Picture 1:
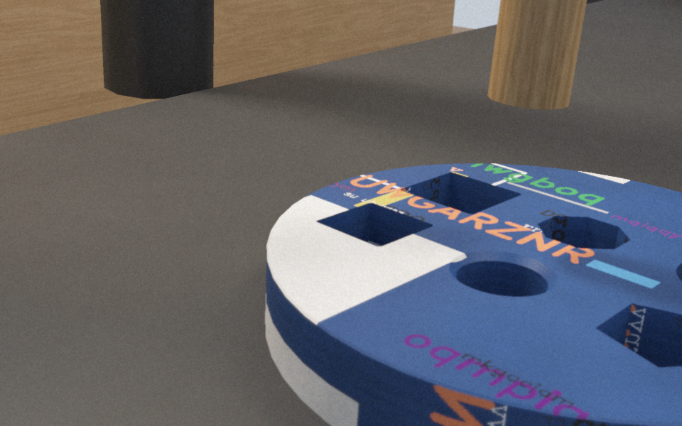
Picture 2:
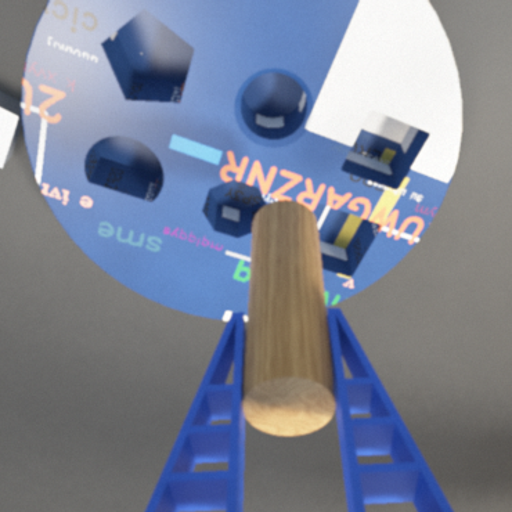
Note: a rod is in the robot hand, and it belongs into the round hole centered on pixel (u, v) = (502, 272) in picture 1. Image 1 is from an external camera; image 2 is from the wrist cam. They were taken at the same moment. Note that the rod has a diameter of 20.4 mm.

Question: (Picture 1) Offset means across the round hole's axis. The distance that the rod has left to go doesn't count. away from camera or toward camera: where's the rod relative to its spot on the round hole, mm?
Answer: away from camera, 21.8 mm

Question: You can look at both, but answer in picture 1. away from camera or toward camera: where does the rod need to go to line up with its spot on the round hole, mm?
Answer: toward camera, 21.8 mm

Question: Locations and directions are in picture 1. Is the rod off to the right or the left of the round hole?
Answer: It's off to the right.

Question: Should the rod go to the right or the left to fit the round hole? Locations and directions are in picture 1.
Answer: It should go to the left.
